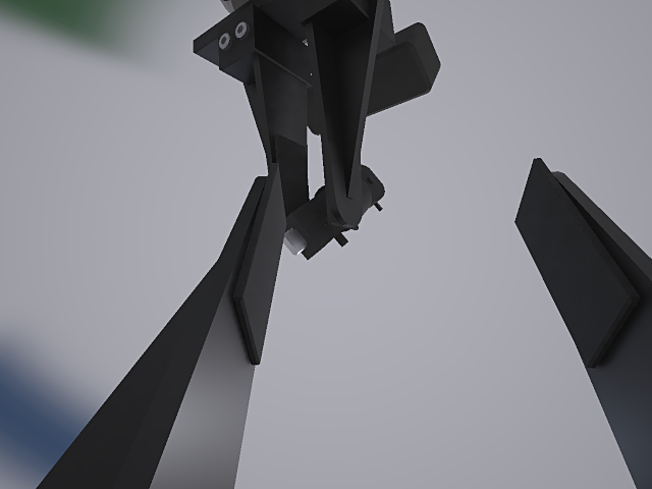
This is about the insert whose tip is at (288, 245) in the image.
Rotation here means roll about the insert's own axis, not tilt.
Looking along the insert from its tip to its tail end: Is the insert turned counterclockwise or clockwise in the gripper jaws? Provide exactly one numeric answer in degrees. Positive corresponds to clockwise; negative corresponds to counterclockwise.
-22
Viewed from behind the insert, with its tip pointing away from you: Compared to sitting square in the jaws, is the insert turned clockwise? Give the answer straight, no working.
Yes
